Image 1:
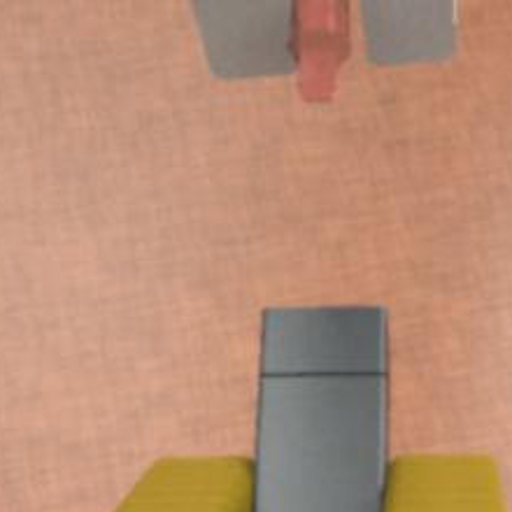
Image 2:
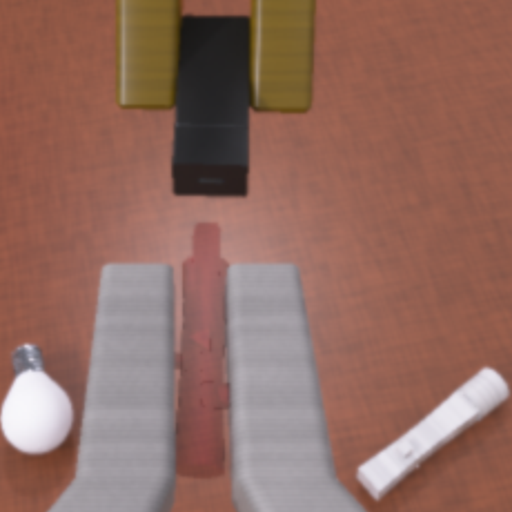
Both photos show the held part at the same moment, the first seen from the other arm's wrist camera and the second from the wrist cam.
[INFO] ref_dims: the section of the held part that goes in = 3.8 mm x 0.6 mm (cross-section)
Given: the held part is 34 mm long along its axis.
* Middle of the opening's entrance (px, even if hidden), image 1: (328, 332)
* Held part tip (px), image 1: (317, 100)
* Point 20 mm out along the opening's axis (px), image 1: (332, 173)
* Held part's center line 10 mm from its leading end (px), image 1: (320, 21)
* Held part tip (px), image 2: (207, 223)
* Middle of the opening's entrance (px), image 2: (210, 180)
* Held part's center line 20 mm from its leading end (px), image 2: (202, 359)
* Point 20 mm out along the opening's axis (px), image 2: (205, 293)
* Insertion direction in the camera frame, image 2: [0.06, -0.79, 0.62]
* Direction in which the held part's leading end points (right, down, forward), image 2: [0.06, -0.79, 0.62]
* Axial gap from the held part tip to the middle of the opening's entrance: 16.8 mm
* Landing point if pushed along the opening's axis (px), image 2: (211, 126)
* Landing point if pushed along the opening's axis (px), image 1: (312, 244)
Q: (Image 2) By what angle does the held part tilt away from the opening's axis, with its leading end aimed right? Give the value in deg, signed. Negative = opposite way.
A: -0.2
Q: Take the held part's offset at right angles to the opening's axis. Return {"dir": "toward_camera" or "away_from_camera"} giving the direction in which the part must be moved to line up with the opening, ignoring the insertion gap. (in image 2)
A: {"dir": "away_from_camera"}
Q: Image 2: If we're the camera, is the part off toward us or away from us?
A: toward us
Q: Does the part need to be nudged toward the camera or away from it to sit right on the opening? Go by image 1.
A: Away from it
